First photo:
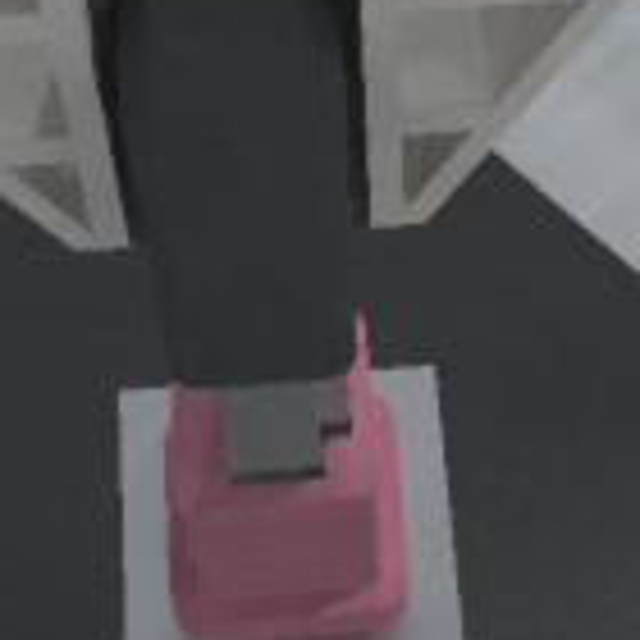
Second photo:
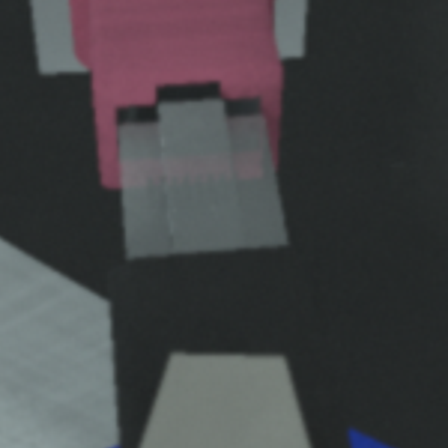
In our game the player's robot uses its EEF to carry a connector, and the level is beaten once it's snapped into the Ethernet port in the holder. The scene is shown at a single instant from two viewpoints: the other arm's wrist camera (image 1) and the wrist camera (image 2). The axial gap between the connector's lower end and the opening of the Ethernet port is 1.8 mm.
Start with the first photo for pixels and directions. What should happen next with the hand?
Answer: It's lined up and straight, so guide it straight in.
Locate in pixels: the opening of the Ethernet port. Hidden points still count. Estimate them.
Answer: (271, 409)
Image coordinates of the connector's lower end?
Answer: (270, 398)
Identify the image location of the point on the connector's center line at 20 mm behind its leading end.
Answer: (254, 252)
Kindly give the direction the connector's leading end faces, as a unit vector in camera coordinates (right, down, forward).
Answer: [0.02, 0.51, 0.86]
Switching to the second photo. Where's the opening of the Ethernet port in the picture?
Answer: (188, 129)
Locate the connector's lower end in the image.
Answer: (191, 145)
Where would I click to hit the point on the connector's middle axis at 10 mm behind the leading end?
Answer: (203, 242)
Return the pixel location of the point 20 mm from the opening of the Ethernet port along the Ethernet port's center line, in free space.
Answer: (214, 333)
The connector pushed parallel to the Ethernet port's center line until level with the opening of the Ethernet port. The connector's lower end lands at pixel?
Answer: (189, 128)
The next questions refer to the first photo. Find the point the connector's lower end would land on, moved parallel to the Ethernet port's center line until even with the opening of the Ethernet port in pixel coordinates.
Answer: (272, 409)
